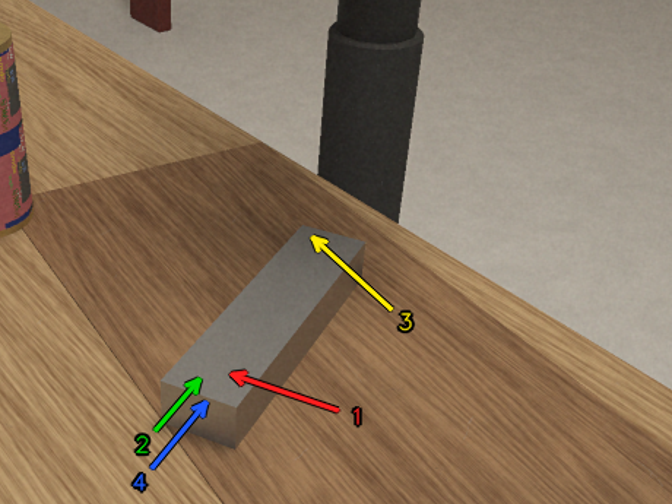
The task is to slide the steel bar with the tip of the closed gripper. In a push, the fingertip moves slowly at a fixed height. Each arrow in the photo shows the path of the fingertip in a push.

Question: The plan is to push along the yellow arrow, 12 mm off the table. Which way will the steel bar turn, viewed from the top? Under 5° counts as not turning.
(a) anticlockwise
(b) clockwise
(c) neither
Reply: a
